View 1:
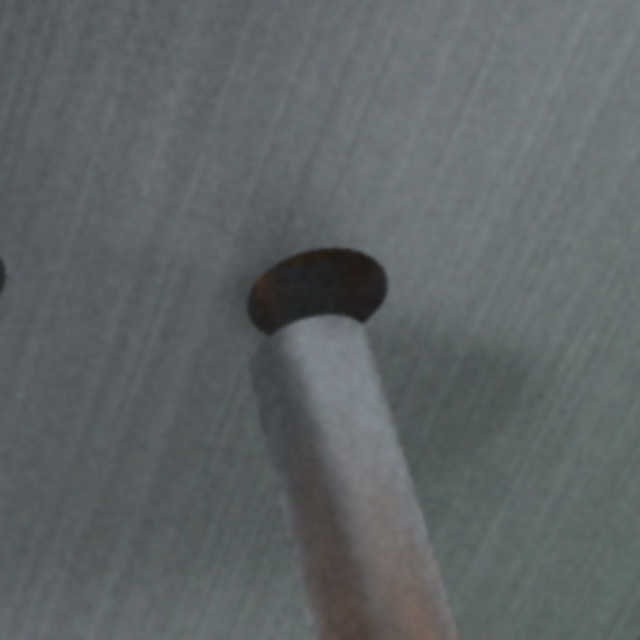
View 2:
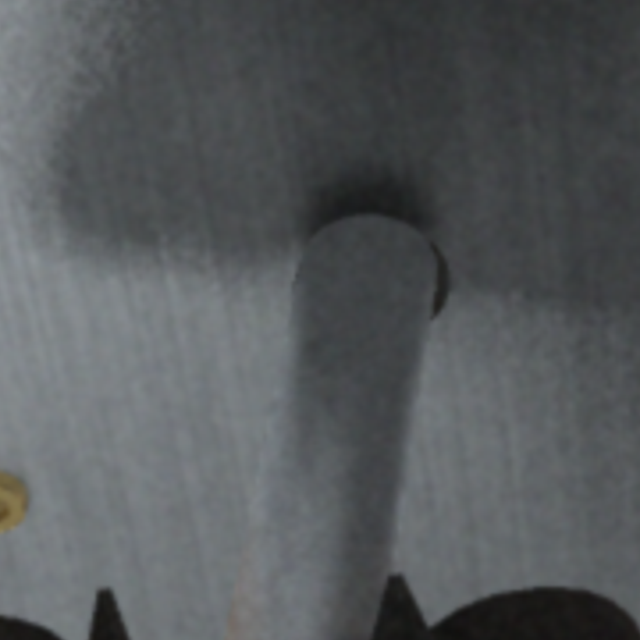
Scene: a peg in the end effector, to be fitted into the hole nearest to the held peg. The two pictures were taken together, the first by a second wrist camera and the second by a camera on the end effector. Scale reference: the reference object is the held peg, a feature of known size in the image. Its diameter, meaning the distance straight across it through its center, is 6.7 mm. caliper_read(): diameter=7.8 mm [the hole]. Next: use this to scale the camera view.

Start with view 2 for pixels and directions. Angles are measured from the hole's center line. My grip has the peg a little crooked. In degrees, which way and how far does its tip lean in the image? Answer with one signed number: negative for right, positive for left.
-6°

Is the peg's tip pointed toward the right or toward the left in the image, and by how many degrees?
Toward the right, 6°

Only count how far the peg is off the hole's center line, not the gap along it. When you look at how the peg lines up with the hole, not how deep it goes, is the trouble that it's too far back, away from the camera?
No
